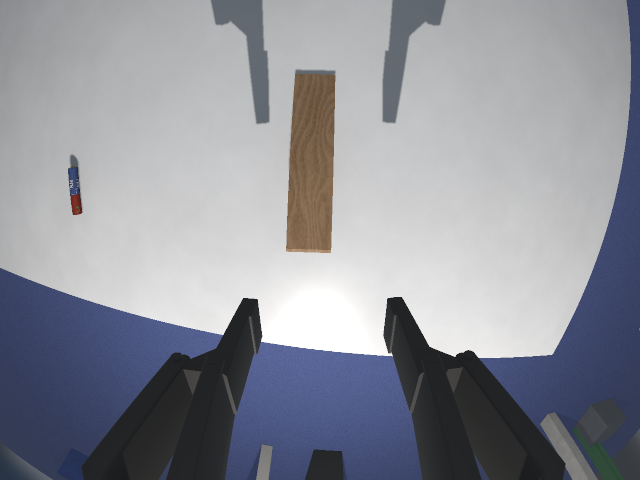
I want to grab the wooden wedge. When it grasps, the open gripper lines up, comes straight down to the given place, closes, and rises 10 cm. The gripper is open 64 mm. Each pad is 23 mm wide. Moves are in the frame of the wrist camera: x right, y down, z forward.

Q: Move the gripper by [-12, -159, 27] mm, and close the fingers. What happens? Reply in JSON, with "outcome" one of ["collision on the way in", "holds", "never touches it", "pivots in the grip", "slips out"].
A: {"outcome": "never touches it"}

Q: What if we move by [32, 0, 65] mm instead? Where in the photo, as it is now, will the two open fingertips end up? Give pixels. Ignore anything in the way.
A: [321, 295] and [408, 293]

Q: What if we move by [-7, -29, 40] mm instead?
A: [260, 257] and [361, 256]

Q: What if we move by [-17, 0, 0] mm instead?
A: [227, 316] and [351, 318]

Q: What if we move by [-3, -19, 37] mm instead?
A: [266, 273] and [368, 272]

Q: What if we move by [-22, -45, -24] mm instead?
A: [200, 228] and [348, 226]

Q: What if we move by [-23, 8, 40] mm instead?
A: [238, 313] and [336, 314]

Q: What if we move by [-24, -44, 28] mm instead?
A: [230, 233] and [336, 231]

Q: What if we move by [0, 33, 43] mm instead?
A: [274, 349] and [369, 348]
